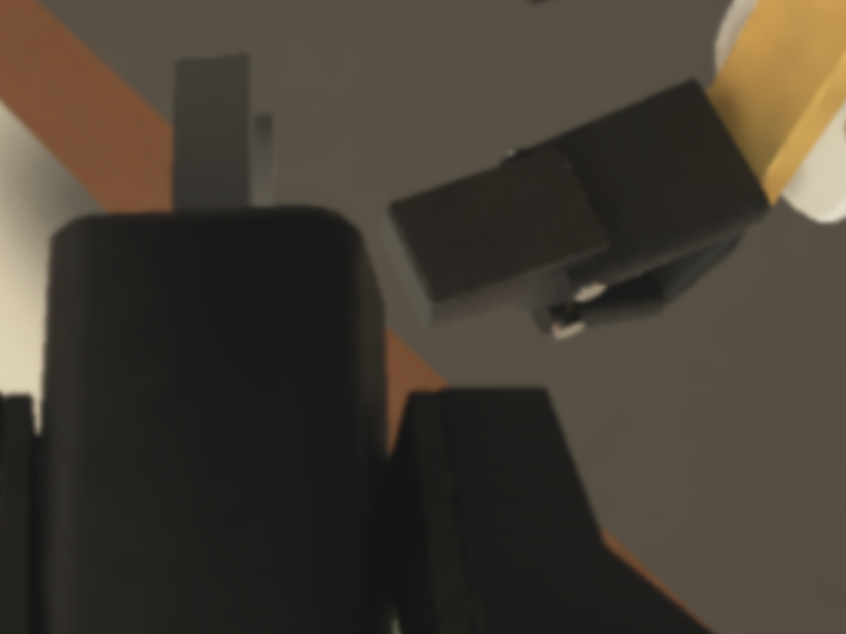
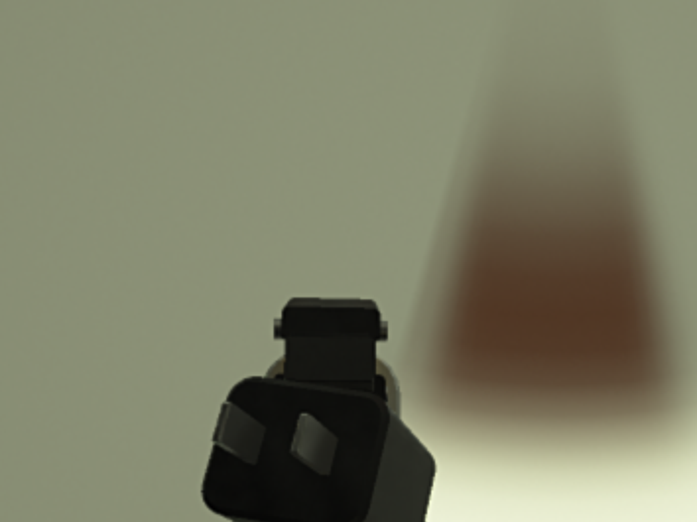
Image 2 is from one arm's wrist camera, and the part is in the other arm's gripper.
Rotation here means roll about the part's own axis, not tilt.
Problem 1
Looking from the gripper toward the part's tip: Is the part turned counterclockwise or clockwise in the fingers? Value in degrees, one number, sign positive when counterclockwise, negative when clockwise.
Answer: 14
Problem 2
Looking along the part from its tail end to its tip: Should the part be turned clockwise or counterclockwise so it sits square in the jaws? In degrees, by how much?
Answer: Clockwise, 14 degrees
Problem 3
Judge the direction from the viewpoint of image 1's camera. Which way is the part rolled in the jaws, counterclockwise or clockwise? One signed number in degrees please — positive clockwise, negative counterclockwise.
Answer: -14
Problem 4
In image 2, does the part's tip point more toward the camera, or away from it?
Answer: Toward
